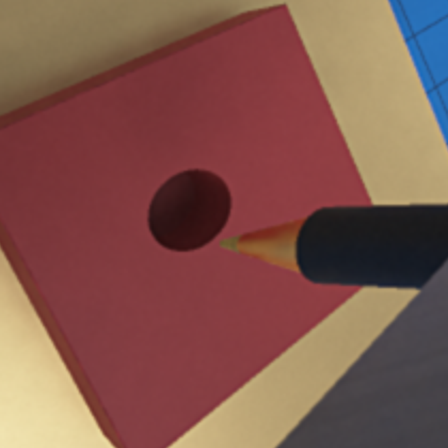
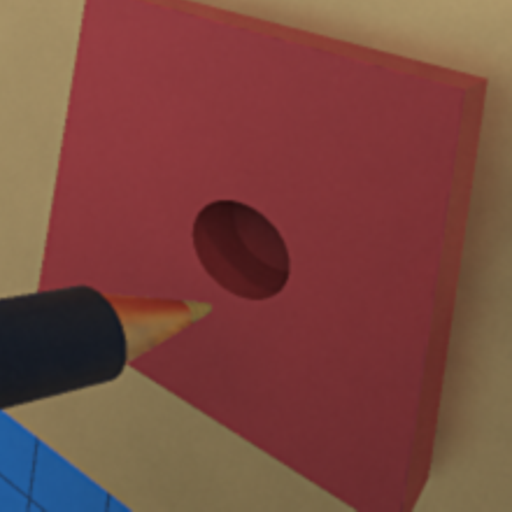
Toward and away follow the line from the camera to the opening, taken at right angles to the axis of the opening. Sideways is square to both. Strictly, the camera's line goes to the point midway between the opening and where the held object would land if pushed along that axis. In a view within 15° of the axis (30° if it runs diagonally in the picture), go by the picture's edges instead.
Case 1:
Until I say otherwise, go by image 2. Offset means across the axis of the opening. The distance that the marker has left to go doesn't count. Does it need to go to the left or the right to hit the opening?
left

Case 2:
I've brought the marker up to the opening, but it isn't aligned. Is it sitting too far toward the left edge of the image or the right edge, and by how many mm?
The right edge, 5.8 mm

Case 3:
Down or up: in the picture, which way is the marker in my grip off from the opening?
down

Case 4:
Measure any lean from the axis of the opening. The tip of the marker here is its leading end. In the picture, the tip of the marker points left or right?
right

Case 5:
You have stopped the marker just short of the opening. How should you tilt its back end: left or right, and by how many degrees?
Right, 12°

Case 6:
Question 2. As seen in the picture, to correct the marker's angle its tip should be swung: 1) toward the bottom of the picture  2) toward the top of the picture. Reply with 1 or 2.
2

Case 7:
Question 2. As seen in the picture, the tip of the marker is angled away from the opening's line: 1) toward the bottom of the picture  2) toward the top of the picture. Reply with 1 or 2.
1
